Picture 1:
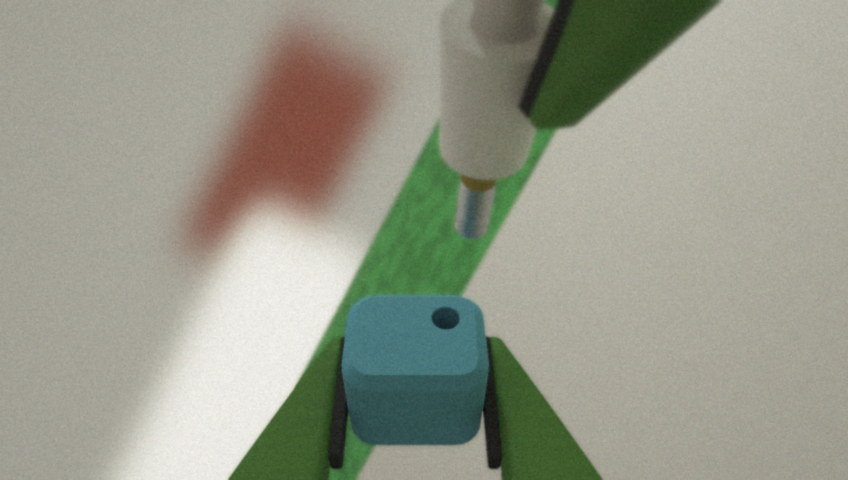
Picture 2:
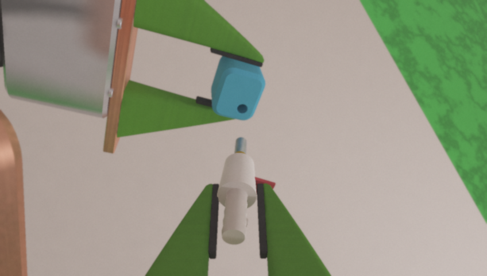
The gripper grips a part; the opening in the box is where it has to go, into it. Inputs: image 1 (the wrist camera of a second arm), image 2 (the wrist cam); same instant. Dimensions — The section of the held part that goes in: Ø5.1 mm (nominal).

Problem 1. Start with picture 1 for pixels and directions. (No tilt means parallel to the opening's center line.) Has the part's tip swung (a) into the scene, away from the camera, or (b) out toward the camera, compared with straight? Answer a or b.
a

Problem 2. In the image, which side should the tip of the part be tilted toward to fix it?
Right

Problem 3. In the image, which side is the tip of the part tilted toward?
Left

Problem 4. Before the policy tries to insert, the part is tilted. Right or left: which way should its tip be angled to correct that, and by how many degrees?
Right, 3 degrees

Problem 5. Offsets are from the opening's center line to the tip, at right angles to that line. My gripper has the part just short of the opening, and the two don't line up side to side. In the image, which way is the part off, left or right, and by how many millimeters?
Right, 3.3 mm

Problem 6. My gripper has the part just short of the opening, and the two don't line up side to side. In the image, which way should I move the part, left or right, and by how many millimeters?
Left, 3.3 mm

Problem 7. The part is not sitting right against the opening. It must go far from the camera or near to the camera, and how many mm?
Far from the camera, by 1.9 mm.

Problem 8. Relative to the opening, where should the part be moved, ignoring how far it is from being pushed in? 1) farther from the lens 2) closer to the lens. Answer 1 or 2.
1
